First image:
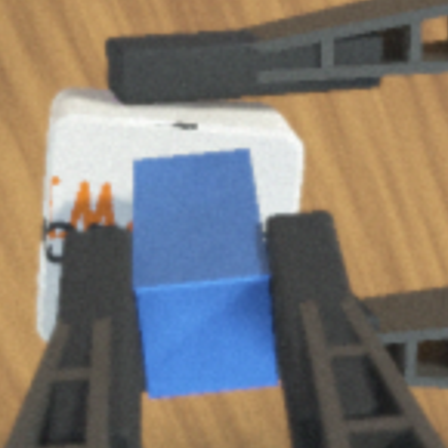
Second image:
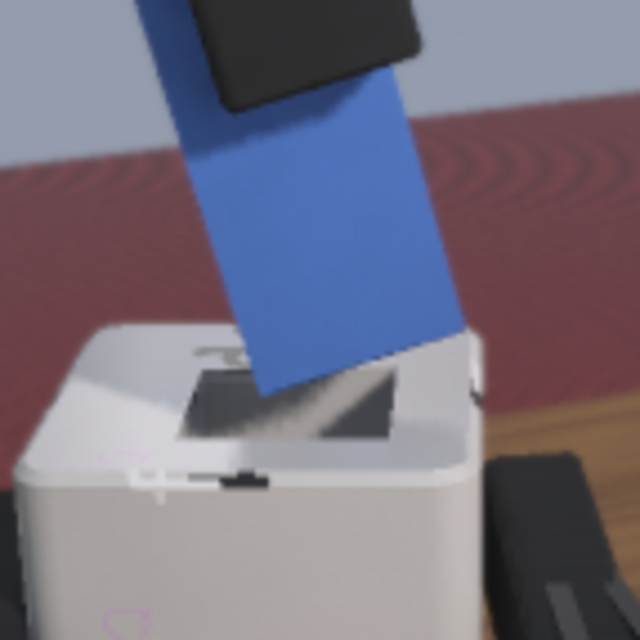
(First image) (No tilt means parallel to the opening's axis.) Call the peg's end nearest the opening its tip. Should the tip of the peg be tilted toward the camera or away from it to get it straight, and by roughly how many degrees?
Away from the camera, 13°
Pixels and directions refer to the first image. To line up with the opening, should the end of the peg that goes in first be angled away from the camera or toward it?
away
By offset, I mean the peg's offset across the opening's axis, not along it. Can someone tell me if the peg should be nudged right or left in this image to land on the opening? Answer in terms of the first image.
It should be nudged left.
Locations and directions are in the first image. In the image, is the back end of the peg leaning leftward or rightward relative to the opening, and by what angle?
Leftward, 6°
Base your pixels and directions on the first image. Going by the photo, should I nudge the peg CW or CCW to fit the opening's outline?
Nudge it 11° CW.
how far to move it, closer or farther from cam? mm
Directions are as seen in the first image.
farther, 4 mm
